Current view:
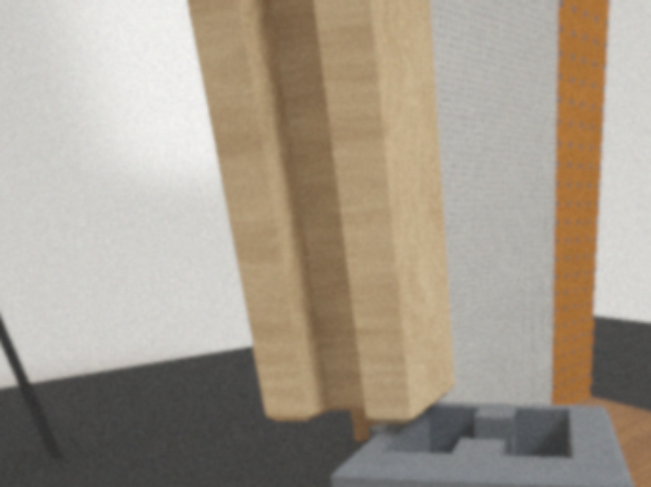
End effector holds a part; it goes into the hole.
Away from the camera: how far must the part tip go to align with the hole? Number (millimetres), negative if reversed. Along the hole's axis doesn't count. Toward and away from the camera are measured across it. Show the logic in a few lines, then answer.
Tip at (370, 404), hole at (488, 427)
Gap along the axis ≈ 2.4 mm
Pushed straight in, it lands at (371, 415)
Its miss has a component of 16.7 px further from the camera
Scale that way ≈ 1.28 px/mm
Offset = 16.7 / 1.28 = 13.0 mm
Answer: -13.0
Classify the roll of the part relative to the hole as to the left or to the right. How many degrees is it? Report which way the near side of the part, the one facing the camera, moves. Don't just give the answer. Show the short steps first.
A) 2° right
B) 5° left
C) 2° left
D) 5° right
Across its tip, its midline runs from (313, 403) to (430, 405)
Matched to the hole, that would run from (311, 405) to (432, 404)
So it's rolled about 5° to the left
Answer: B
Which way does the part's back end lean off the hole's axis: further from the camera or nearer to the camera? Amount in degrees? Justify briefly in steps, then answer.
Tip at (370, 404)
50 mm back along its center line: (338, 139)
If it were straight, that would be at (346, 138)
The difference has a component of 0.6 px further from the camera
At about 1.57 px/mm, that's 0.6 / 1.57 = 0.4 mm
Its back end leans asin(0.4 / 50) = 0° that way
Answer: 0°
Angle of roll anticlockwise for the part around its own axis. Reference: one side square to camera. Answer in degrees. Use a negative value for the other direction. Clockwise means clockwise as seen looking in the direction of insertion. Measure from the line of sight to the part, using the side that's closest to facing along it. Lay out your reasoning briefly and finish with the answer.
Across its tip, its midline runs from (313, 403) to (430, 405)
Square to the camera, that would run from (304, 410) to (433, 399)
So it's rolled about 26° clockwise
Answer: -26
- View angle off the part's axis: 77°
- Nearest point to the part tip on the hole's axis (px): (488, 416)
